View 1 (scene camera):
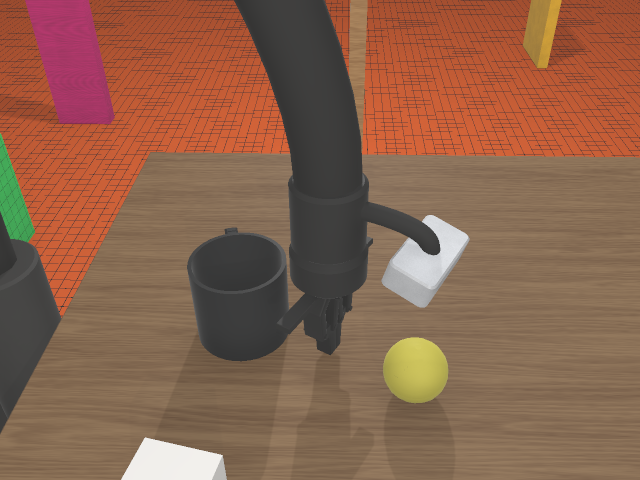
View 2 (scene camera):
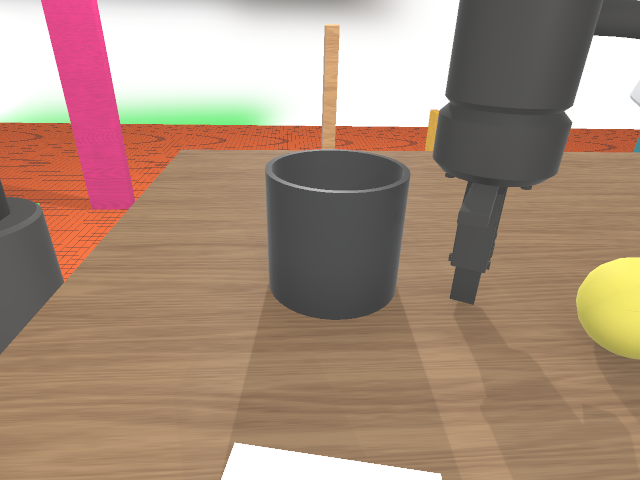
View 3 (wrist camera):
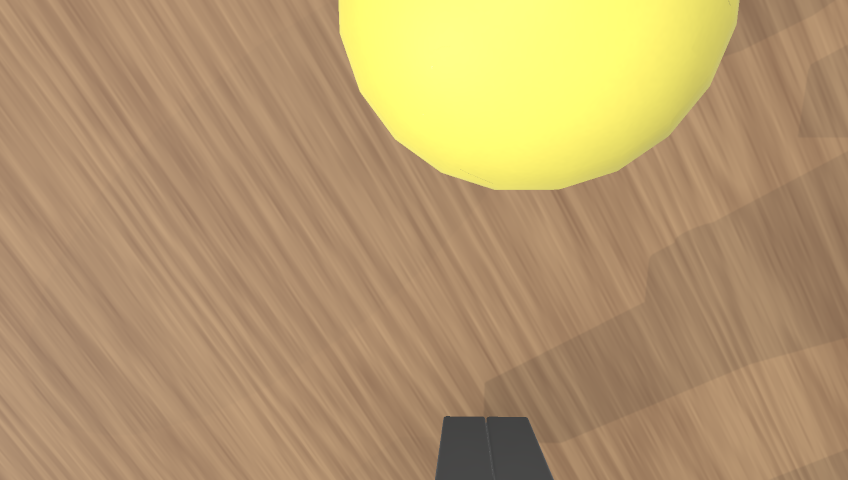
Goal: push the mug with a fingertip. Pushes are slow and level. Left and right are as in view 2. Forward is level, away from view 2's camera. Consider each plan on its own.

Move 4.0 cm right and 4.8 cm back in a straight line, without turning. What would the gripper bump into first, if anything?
The ball

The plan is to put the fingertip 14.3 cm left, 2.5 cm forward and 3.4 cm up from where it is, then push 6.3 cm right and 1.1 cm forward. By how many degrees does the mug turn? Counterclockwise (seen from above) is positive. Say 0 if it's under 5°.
-28

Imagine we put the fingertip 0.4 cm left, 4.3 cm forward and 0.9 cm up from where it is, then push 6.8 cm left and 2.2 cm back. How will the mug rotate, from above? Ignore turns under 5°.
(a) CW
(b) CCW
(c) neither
a

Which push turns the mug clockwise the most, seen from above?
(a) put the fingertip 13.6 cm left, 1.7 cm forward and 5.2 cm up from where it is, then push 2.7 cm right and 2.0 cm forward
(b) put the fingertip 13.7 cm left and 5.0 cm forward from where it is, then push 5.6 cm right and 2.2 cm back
(a)

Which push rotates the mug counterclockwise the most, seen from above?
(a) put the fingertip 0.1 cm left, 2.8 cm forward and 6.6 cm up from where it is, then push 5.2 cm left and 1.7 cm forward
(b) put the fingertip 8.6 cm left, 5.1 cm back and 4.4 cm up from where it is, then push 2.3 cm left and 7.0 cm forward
(a)

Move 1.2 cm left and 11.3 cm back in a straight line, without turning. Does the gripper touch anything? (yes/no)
no

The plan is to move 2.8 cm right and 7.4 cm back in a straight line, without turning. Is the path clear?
Yes.
